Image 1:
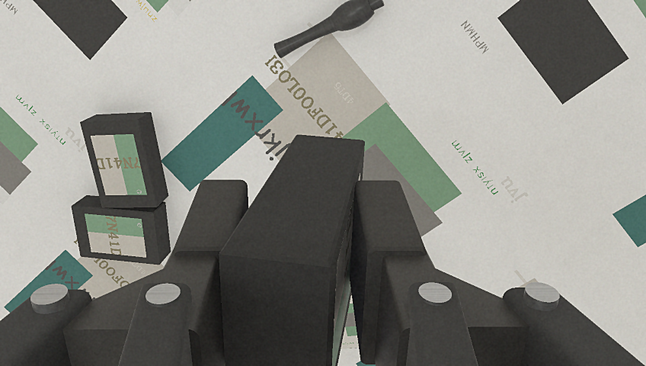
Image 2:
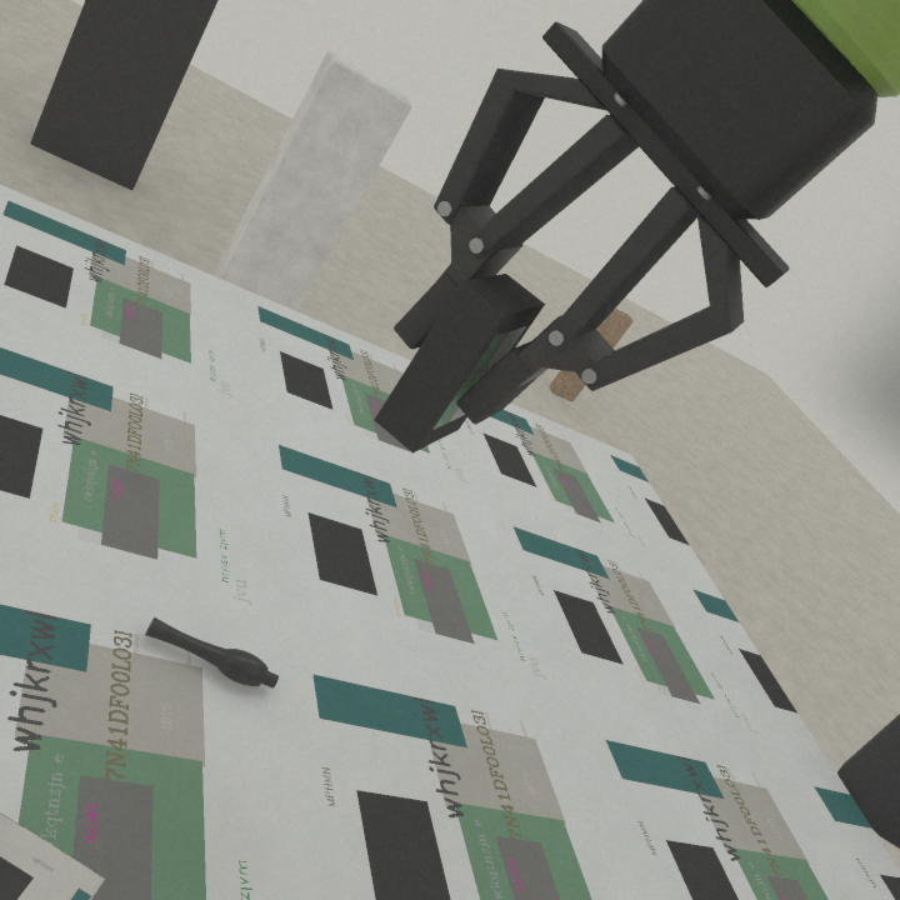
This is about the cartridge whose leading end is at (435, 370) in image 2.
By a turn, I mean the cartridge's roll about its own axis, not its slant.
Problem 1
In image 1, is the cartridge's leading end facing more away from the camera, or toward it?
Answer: Away

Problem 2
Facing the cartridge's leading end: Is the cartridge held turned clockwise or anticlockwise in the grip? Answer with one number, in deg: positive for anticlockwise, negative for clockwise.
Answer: +11
